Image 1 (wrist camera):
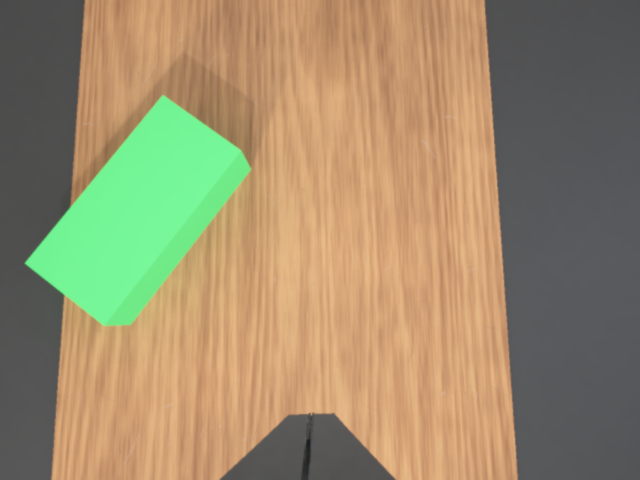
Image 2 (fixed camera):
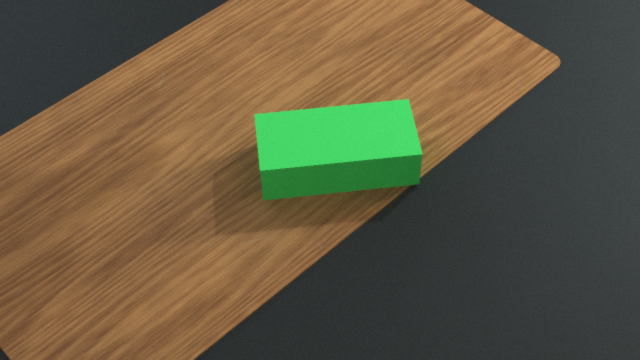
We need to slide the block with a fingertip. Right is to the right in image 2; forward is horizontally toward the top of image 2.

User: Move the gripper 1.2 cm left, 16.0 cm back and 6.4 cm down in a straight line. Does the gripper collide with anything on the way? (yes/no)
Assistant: no
